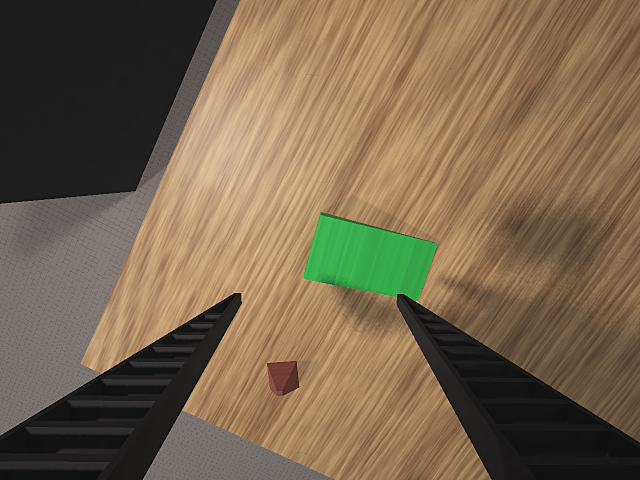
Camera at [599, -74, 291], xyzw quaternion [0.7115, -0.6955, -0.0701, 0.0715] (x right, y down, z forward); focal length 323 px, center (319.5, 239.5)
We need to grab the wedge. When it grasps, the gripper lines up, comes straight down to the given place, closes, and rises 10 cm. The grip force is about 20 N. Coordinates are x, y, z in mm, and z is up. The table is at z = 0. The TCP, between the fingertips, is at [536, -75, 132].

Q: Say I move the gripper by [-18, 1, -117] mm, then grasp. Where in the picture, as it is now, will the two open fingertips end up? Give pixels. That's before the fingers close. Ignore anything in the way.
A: [271, 267] and [363, 268]

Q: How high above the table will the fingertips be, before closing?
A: 15 mm

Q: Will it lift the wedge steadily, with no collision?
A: No
